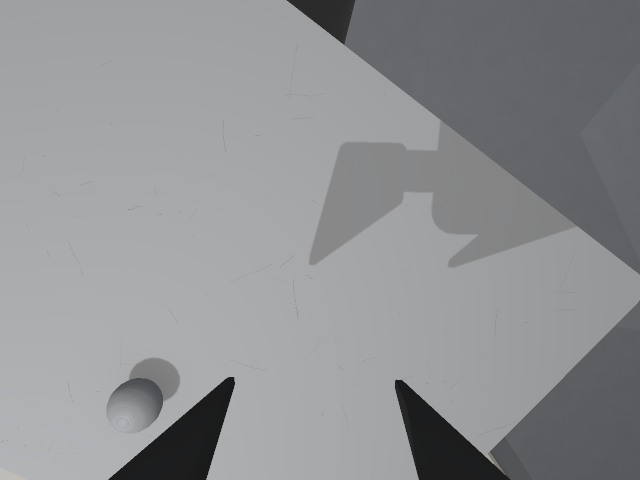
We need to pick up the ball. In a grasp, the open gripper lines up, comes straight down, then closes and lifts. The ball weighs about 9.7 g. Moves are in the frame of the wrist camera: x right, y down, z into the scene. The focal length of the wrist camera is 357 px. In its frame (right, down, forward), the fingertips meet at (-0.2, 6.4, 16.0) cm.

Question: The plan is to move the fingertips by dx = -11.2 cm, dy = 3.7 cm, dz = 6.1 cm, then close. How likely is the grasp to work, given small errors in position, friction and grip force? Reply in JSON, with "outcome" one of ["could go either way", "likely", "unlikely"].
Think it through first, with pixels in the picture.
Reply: Open fingertips: (77, 402) and (194, 404)
Their height above the table: 1.7 cm
Way in: clear.
The fingers overlap it by 1.4 cm from their tips.
Width at the pads: 3.0 cm
Once gripped, the pads press on it about 15° from head-on.
Weight: about 9.7 g
Center of mass: (135, 404), 0.3 cm horizontally from the middle of where it's gripped
The pads can hold that.
Answer: {"outcome": "likely"}
